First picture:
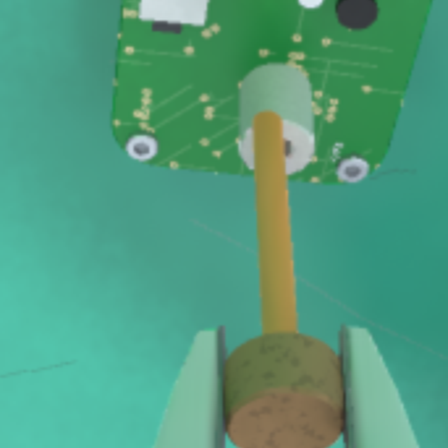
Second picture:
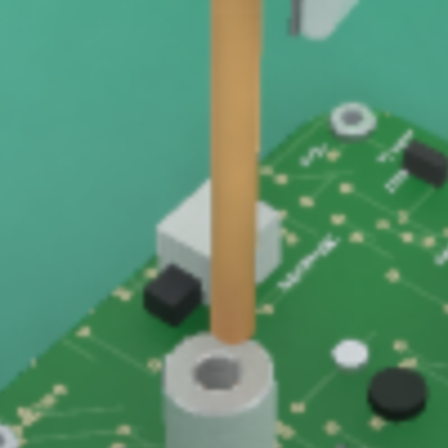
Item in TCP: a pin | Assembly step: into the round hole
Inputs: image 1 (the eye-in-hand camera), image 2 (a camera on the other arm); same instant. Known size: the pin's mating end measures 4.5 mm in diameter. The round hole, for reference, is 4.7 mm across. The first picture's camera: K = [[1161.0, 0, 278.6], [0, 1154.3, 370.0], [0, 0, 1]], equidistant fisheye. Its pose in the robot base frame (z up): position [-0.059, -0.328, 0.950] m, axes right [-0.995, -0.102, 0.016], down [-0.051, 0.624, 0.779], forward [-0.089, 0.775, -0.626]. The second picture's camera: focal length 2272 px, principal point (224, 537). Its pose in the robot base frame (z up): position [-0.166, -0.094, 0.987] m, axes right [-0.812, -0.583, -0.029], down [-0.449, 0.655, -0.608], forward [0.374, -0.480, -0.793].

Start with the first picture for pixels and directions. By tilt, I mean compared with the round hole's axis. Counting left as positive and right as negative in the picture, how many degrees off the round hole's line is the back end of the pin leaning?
-2°

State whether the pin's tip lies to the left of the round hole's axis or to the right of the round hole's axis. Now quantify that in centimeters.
left, 0.13 cm

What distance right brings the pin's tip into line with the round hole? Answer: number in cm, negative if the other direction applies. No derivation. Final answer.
0.13

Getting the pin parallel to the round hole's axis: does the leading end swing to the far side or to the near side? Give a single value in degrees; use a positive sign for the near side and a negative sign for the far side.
1

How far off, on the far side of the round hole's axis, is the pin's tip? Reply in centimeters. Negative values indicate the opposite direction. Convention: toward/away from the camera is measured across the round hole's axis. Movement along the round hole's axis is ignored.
-0.56

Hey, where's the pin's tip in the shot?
(267, 122)

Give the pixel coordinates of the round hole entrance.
(276, 150)

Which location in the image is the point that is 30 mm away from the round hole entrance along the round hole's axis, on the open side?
(280, 294)

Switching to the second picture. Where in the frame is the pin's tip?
(232, 328)

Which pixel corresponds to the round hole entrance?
(217, 371)

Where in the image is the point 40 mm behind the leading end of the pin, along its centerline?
(236, 18)

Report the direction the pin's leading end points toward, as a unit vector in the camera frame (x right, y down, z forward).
[-0.01, 0.61, 0.79]

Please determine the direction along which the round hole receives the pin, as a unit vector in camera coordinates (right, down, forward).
[0.03, 0.61, 0.79]

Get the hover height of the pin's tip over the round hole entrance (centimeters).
0.02 cm

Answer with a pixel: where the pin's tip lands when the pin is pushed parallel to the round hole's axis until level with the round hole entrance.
(232, 330)

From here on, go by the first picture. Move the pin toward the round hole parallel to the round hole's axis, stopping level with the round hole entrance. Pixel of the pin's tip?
(267, 121)
